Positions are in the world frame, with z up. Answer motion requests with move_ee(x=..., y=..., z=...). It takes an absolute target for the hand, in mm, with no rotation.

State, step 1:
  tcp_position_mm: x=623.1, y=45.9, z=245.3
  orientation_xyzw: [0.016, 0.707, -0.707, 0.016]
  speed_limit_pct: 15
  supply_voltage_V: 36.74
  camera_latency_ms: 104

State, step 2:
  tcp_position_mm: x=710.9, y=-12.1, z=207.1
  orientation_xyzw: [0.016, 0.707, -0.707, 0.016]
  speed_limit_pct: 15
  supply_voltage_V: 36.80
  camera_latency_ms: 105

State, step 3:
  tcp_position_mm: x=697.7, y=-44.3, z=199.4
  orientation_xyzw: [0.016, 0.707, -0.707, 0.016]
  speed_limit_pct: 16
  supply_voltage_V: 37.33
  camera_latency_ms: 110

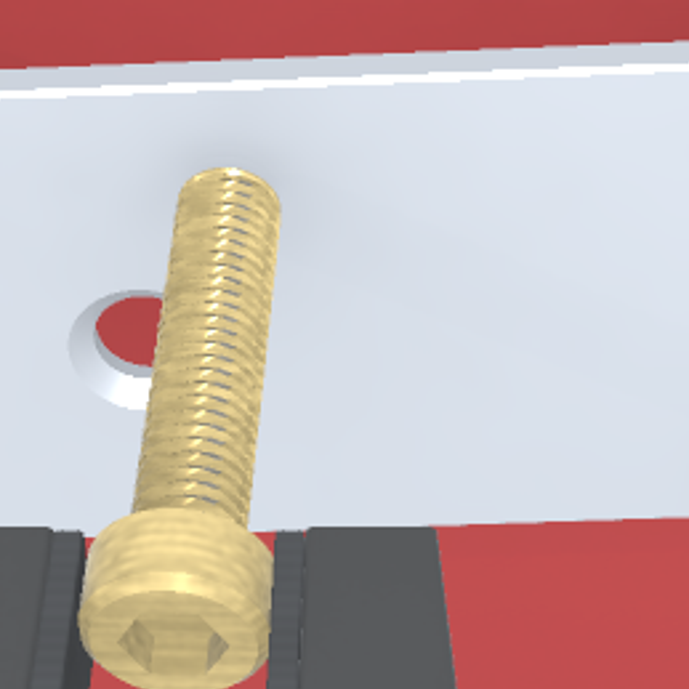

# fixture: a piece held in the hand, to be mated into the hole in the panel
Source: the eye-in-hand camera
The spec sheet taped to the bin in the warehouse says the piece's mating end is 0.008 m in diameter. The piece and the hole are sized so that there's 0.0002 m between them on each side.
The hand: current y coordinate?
-44.3 mm
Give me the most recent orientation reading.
[0.016, 0.707, -0.707, 0.016]
